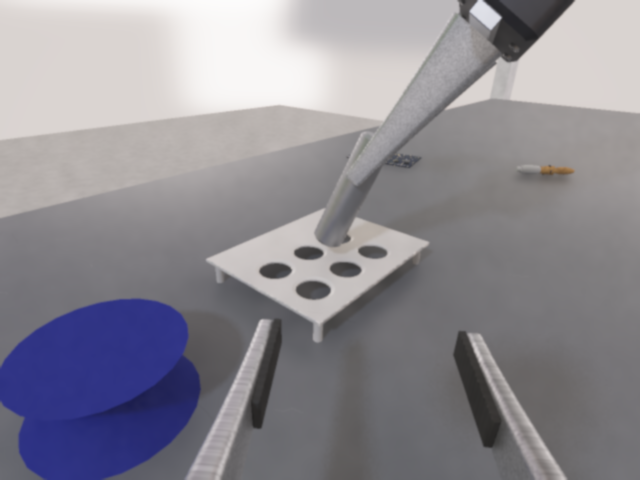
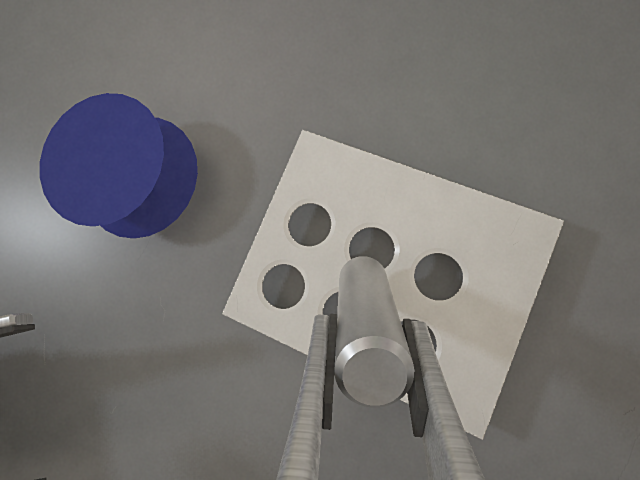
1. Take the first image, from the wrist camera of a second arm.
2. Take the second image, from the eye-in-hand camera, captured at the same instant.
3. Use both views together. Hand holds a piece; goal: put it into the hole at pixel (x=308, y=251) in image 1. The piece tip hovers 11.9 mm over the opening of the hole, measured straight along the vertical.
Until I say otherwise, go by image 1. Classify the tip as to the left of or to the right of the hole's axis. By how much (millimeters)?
11 mm right
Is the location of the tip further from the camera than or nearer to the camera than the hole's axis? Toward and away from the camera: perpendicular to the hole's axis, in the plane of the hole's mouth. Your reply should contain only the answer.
nearer
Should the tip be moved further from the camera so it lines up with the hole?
yes
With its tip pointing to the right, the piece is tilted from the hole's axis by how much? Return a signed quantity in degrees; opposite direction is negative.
-22
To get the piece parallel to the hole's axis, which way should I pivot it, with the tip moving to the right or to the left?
right
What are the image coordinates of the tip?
(326, 240)
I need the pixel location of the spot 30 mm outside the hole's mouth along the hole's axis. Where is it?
(309, 209)
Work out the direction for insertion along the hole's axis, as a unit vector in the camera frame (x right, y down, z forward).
[-0.03, 0.89, 0.45]
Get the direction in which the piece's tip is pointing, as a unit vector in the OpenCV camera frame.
[-0.40, 0.81, 0.43]
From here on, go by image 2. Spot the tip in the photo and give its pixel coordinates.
(362, 277)
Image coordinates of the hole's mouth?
(371, 249)
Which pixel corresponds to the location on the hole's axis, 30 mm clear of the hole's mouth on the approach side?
(368, 240)
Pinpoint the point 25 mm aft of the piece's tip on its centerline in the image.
(365, 300)
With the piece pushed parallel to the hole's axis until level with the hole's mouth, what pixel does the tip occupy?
(364, 278)
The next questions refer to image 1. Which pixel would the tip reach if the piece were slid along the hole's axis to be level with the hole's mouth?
(325, 256)
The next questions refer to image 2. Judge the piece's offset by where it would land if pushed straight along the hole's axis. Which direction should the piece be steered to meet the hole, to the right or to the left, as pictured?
It should be steered to the right.
